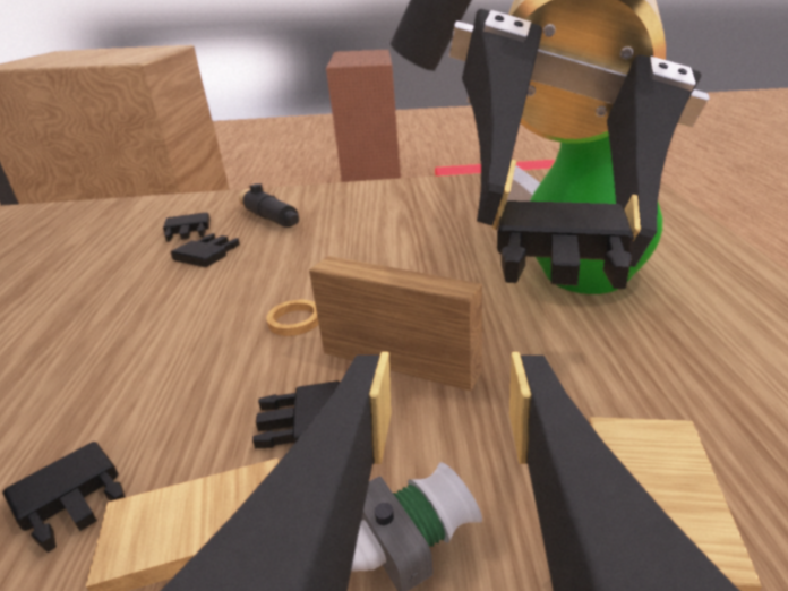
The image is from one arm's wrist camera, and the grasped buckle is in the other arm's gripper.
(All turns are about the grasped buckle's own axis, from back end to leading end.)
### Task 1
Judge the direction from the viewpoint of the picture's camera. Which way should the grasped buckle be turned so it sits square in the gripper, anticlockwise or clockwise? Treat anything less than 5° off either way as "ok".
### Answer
Clockwise

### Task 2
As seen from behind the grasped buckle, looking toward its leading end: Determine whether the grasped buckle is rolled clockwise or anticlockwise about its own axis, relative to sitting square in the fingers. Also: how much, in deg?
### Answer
16° clockwise
